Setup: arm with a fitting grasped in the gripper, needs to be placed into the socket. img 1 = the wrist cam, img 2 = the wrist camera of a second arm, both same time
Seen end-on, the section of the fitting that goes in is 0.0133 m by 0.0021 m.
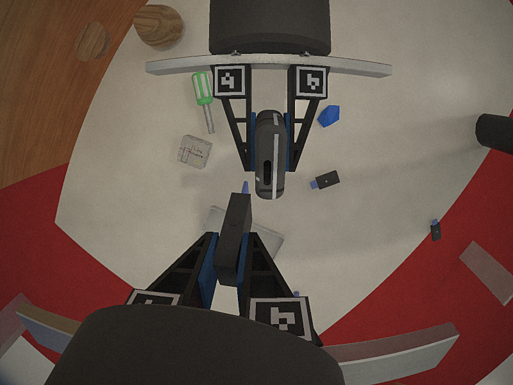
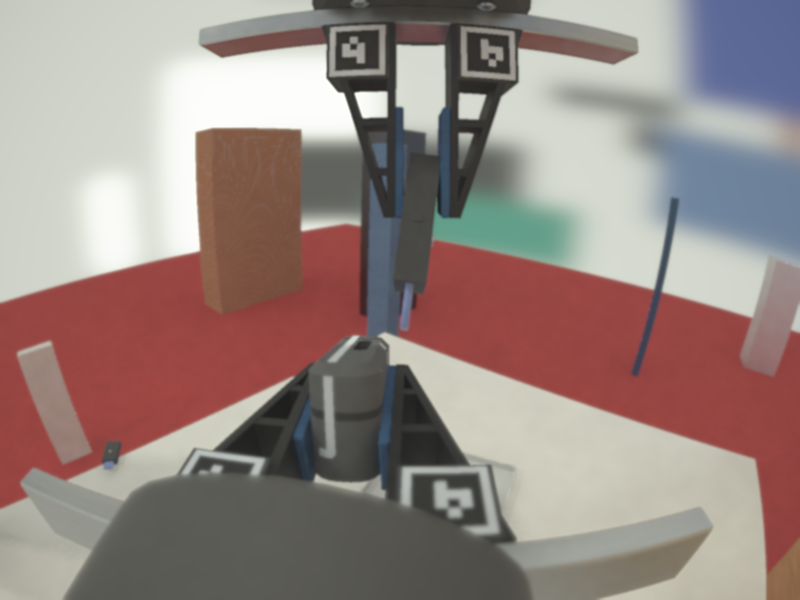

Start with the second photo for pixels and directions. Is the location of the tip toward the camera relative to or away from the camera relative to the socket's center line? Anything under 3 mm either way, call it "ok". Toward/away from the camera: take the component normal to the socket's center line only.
away
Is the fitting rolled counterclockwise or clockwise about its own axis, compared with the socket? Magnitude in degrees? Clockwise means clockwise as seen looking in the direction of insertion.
0 degrees
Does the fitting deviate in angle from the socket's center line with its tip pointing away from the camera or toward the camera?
toward
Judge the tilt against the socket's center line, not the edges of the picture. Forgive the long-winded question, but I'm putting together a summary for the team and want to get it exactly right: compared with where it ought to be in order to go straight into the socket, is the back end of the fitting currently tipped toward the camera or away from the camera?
Away
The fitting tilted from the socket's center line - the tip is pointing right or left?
left
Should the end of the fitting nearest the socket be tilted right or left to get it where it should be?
right
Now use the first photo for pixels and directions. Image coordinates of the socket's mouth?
(267, 173)
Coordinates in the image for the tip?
(246, 189)
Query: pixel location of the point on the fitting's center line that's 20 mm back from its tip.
(239, 221)
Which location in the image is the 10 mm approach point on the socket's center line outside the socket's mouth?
(267, 184)
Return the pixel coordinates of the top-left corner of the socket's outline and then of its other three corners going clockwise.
(263, 160), (271, 160), (270, 185), (263, 185)
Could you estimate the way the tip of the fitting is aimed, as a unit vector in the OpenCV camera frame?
[0.14, -0.72, 0.67]
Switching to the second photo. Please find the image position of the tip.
(404, 328)
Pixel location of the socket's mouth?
(362, 345)
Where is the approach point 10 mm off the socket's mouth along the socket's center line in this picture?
(362, 306)
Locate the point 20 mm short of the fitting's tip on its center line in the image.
(413, 258)
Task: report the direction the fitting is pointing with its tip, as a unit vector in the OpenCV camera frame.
[-0.13, 0.98, -0.13]
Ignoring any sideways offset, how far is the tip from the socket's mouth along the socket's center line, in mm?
3.3 mm
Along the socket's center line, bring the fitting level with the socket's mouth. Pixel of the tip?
(404, 340)
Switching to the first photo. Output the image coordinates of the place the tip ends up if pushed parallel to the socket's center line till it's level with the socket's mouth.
(246, 186)
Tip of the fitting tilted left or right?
Right
